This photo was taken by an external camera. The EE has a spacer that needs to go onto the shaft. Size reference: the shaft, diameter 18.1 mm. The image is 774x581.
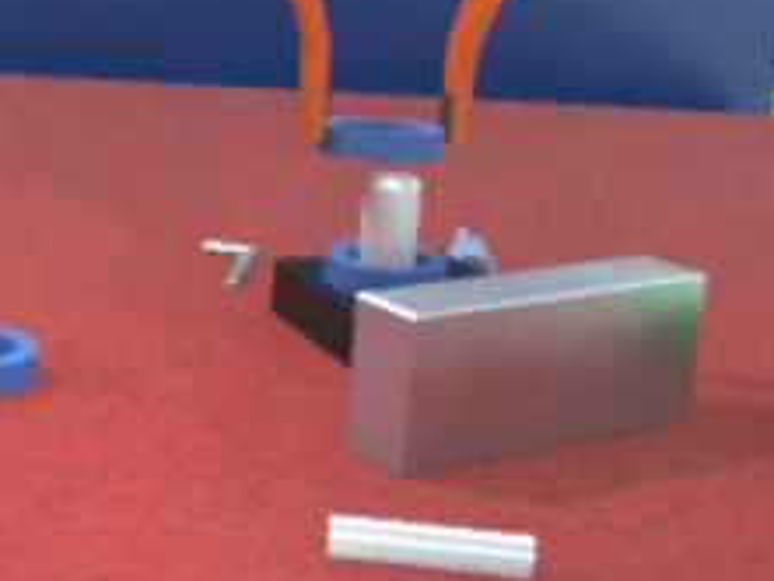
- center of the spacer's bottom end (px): (378, 153)
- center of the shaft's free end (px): (393, 176)
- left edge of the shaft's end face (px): (371, 174)
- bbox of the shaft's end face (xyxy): [371, 171, 415, 181]
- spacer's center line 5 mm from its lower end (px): (379, 137)
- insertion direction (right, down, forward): [-0.06, 0.98, 0.17]
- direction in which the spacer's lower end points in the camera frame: [-0.05, 0.99, 0.10]
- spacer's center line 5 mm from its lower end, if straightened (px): (380, 138)
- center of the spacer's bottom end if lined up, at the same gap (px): (395, 149)
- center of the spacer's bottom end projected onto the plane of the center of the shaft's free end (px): (376, 180)
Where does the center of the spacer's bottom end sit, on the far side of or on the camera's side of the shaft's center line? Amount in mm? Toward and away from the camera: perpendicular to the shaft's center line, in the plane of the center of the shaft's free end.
Unclear from this view: somewhere between 16.0 mm to the camera's side and 7.0 mm to the far side. A closer look or another angle would help.
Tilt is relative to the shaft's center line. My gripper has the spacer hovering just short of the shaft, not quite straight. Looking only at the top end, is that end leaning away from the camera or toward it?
Away from the camera.
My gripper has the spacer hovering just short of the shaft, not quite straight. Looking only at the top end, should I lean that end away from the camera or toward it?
Toward the camera.
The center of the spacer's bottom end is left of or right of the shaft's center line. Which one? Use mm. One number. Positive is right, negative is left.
-5.1
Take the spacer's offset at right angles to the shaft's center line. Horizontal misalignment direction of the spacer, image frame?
left
